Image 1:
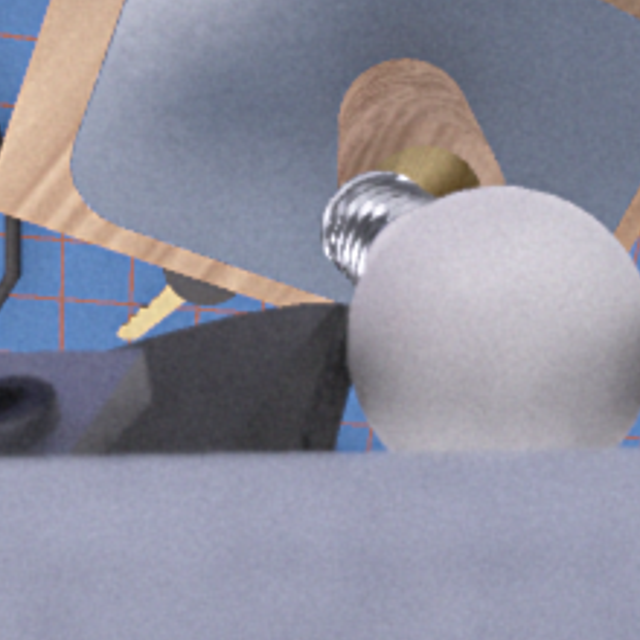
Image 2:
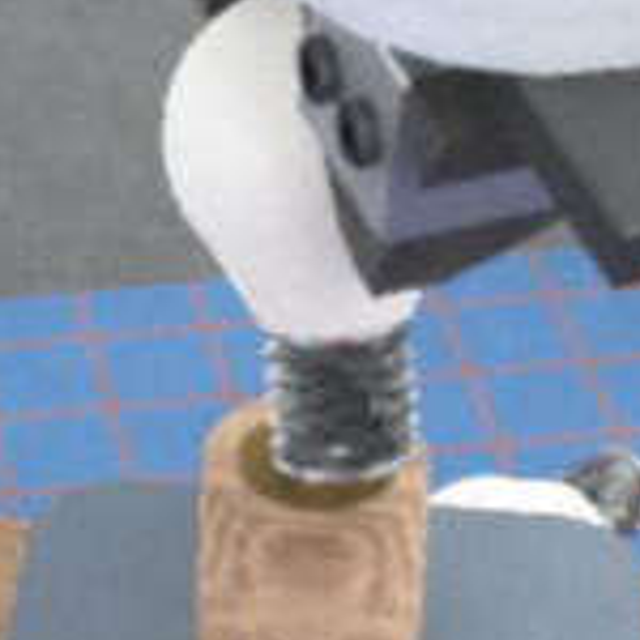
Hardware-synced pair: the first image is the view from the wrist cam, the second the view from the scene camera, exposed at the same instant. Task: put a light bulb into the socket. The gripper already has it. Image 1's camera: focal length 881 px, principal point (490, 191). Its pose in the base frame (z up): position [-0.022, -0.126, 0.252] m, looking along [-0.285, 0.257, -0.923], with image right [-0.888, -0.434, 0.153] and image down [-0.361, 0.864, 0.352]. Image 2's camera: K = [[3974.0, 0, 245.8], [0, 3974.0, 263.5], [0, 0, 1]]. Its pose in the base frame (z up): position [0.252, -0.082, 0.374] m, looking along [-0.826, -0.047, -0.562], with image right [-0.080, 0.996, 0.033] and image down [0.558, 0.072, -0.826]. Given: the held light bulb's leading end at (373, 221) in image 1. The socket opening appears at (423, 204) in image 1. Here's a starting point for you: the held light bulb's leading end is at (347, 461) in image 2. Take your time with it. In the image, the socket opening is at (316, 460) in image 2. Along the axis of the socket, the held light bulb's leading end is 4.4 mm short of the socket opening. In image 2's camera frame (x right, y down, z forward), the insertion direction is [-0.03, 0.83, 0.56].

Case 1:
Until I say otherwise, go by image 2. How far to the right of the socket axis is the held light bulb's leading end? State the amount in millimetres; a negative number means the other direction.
2.8
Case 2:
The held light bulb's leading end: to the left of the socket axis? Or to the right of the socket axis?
Right
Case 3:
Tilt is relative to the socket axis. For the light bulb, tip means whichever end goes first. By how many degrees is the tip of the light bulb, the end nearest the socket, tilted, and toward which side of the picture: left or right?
8° to the right
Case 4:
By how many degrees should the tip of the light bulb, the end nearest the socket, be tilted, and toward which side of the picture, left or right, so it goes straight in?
8° to the left
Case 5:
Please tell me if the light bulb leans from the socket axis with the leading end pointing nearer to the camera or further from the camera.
Nearer
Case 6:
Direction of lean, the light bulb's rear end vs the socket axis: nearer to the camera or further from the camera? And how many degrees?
19° further
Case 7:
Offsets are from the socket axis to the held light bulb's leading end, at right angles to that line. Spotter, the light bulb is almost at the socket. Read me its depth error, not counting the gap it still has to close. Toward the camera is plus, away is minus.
+5.8 mm
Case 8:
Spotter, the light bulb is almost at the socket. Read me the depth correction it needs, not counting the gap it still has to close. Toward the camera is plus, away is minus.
-5.8 mm
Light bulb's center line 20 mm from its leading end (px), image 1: (447, 289)
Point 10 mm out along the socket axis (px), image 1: (430, 235)
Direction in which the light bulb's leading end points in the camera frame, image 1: [-0.49, -0.32, 0.81]
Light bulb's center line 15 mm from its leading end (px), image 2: (334, 305)
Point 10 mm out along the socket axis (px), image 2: (321, 374)
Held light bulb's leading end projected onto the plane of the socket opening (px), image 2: (345, 499)
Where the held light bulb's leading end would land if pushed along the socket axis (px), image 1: (372, 208)
